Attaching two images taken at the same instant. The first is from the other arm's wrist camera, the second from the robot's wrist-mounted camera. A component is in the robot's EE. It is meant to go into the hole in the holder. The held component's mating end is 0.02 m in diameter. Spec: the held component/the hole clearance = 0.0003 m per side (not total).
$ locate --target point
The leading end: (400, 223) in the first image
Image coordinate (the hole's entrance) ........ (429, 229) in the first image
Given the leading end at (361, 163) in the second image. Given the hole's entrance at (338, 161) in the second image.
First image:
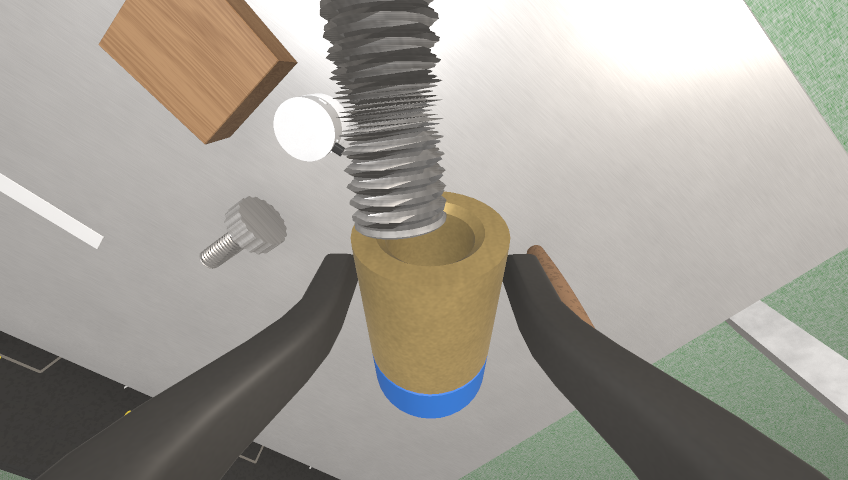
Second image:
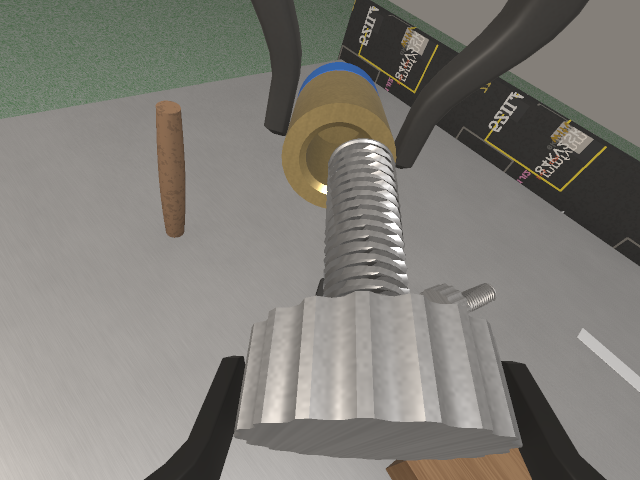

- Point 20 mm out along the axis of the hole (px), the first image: (430, 142)
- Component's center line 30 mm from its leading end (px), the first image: (384, 62)
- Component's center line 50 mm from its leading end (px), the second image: (366, 320)
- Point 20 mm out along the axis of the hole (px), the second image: (338, 194)
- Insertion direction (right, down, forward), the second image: [0.04, -0.61, 0.79]
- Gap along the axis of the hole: 3.7 mm
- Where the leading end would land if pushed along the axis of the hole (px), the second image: (360, 158)
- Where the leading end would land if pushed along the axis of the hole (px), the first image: (401, 236)
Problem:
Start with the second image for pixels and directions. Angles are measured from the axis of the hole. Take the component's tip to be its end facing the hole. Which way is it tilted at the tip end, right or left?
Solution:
right
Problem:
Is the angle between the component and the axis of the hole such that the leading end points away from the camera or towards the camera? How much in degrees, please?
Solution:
Towards, 16 degrees
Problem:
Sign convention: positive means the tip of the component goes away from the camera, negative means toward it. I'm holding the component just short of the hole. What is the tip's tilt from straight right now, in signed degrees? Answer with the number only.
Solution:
-16
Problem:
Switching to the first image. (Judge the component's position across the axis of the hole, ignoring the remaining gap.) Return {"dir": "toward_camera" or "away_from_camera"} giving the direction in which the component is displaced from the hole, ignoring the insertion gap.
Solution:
{"dir": "toward_camera"}
